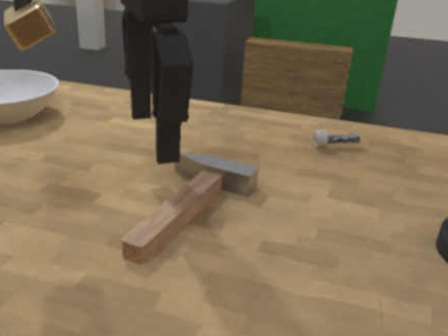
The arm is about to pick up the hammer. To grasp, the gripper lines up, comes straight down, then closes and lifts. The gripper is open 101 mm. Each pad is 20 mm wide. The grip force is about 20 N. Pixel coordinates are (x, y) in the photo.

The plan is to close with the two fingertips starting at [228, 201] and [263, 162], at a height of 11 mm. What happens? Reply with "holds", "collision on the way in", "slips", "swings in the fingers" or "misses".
holds
